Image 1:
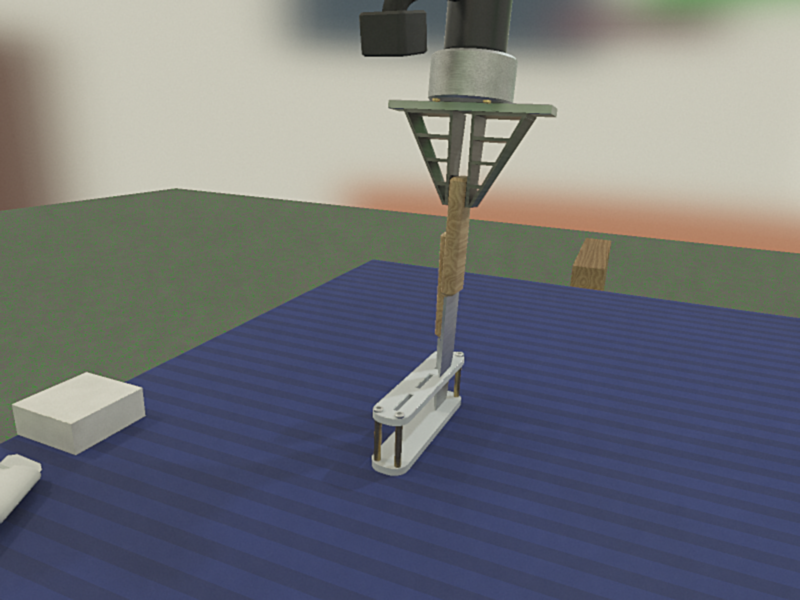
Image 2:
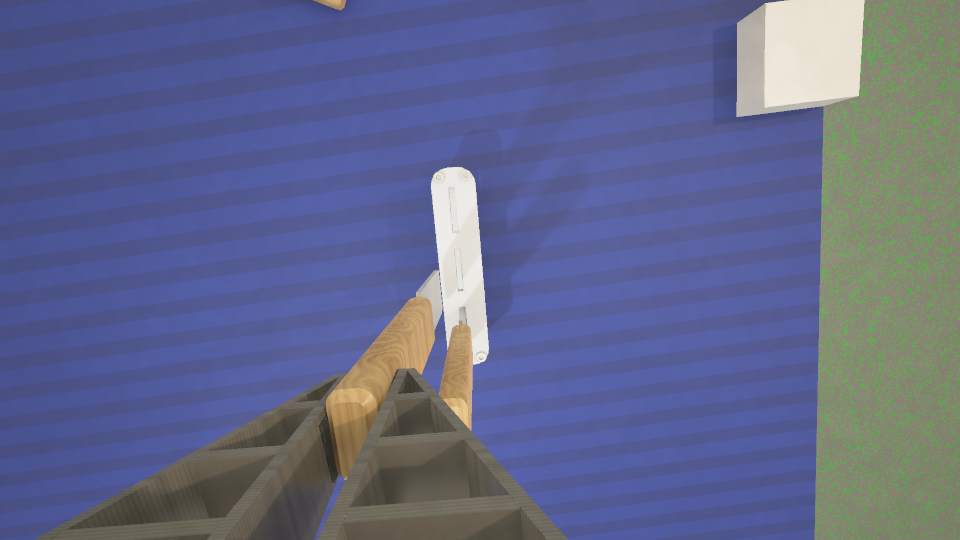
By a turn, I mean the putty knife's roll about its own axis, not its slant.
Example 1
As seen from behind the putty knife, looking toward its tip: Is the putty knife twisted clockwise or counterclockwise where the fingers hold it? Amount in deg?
0°
